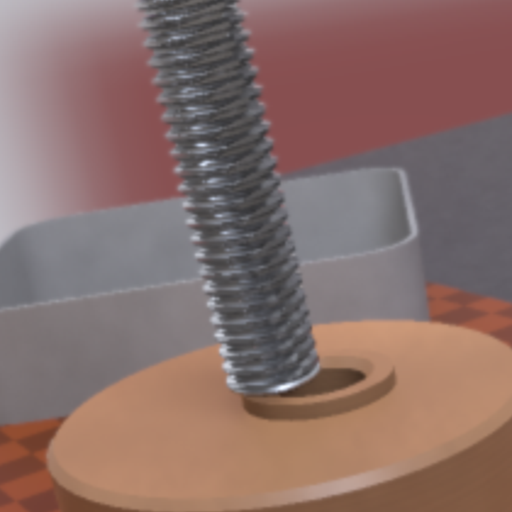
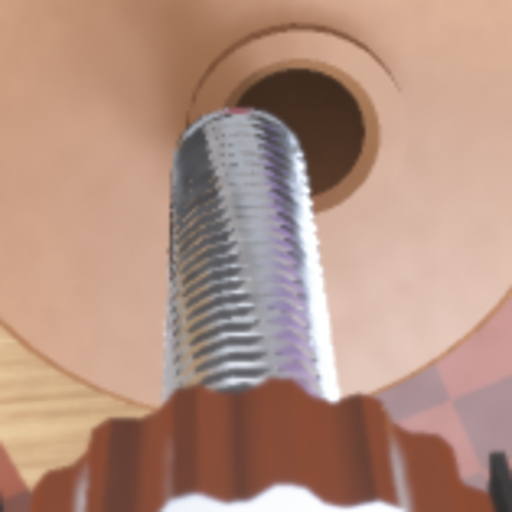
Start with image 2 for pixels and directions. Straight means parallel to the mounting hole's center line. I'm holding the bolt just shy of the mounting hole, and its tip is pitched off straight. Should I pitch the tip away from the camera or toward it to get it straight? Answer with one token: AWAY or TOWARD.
AWAY
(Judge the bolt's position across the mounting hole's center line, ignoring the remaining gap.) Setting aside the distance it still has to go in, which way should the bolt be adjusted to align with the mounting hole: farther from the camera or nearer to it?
Nearer
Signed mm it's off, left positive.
9 mm
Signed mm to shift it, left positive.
-9 mm
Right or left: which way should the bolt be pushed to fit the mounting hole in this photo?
It should be pushed to the right.
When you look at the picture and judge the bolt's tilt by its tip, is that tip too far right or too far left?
The tip is too far right.
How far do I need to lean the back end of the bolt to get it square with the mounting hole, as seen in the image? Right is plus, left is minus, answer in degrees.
2°
